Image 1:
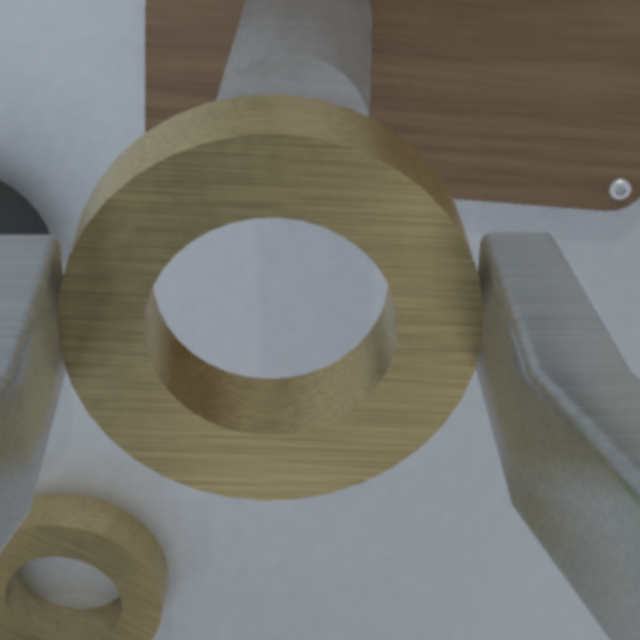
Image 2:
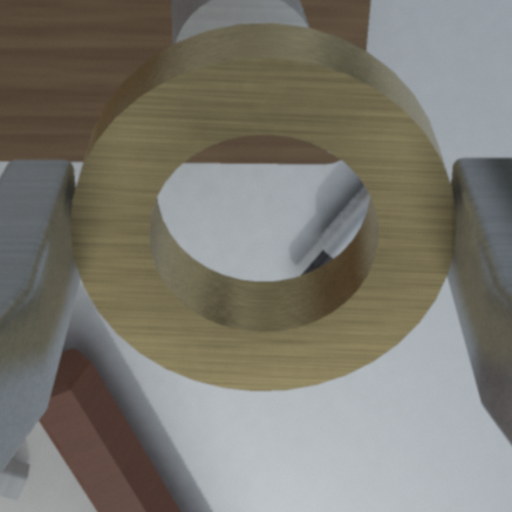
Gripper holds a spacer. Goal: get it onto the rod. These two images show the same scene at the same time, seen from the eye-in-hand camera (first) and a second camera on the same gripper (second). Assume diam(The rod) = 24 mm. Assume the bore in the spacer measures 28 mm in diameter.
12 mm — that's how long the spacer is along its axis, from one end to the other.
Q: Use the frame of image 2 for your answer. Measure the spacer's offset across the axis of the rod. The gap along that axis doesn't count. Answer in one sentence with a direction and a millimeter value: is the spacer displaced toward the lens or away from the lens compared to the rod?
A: It is displaced 0.7 mm away from the lens.

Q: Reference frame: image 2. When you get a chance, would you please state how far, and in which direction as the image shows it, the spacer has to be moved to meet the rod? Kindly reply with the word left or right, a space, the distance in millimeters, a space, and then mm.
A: right 0.7 mm

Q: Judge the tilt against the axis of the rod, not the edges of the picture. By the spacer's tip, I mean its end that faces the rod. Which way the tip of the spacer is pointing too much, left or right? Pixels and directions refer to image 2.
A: It points too much to the right.
